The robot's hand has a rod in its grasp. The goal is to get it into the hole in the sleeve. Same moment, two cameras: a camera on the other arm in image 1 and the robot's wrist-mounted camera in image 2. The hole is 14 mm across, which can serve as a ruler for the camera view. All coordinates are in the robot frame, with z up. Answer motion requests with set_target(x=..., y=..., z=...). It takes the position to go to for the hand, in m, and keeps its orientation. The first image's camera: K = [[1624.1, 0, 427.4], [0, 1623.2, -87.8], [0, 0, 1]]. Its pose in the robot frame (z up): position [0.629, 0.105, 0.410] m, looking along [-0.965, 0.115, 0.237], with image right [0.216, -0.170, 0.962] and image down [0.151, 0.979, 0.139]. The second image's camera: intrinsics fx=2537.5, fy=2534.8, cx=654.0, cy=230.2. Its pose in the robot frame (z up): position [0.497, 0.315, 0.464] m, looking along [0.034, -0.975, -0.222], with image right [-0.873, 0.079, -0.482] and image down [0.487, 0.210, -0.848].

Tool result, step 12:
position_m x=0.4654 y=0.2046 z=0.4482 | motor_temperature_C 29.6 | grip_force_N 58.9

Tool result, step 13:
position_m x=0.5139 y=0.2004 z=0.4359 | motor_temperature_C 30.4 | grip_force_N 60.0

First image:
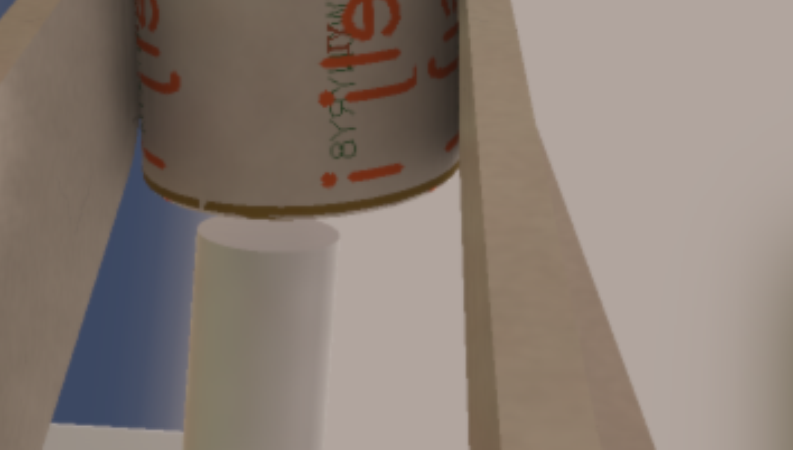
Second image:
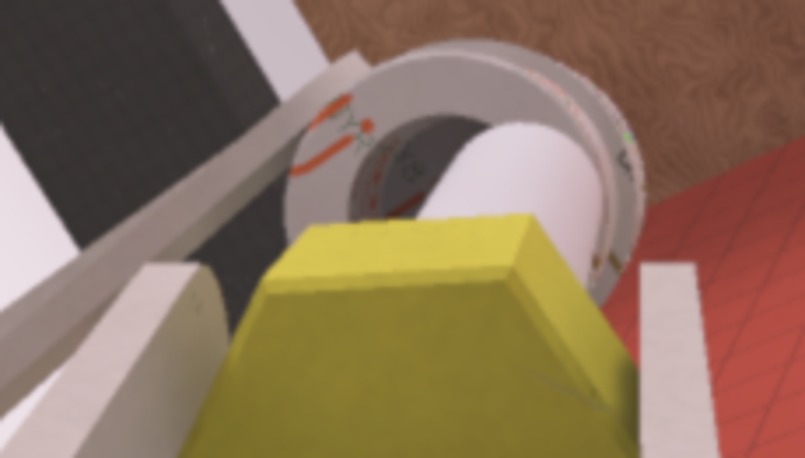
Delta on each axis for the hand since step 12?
x=0.0485 y=-0.0042 z=-0.0123
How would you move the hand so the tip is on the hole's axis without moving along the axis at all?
set_target(x=0.5195, y=0.2000, z=0.4379)
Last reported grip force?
60.0 N
